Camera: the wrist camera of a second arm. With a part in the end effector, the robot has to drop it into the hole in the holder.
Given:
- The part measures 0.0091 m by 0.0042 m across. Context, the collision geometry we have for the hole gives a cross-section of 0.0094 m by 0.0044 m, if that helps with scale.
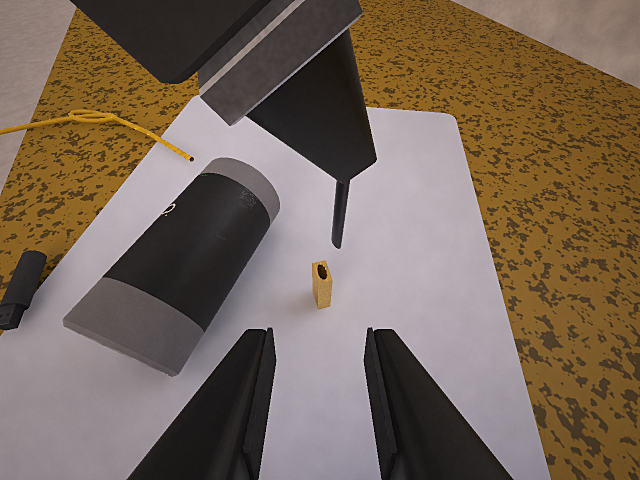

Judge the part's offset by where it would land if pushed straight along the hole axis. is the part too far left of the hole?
no

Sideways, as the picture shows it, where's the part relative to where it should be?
Too far right

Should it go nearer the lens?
Yes

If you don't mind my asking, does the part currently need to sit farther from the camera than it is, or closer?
closer

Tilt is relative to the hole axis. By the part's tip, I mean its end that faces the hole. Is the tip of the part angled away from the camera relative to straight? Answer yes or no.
no
